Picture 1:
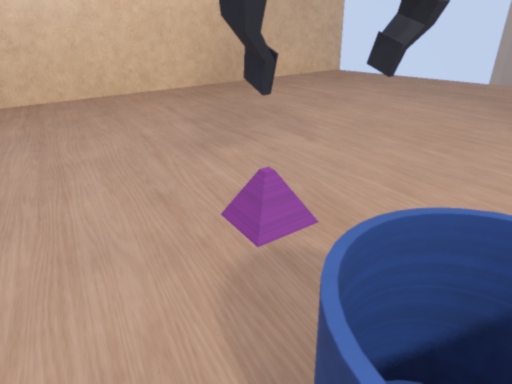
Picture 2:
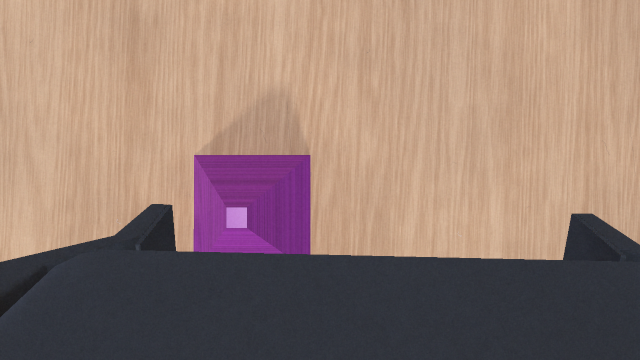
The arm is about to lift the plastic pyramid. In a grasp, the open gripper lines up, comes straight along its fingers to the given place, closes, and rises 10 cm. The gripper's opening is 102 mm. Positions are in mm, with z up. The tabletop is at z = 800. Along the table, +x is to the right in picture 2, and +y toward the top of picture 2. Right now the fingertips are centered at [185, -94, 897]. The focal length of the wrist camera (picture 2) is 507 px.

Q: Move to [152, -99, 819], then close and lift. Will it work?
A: No.

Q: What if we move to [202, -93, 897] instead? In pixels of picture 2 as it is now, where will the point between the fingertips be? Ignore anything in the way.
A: [433, 243]

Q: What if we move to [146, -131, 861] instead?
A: [240, 347]

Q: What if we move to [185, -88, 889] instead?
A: [366, 223]

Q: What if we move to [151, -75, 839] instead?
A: [266, 181]

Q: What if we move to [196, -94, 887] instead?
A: [404, 245]

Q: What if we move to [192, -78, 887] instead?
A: [390, 186]
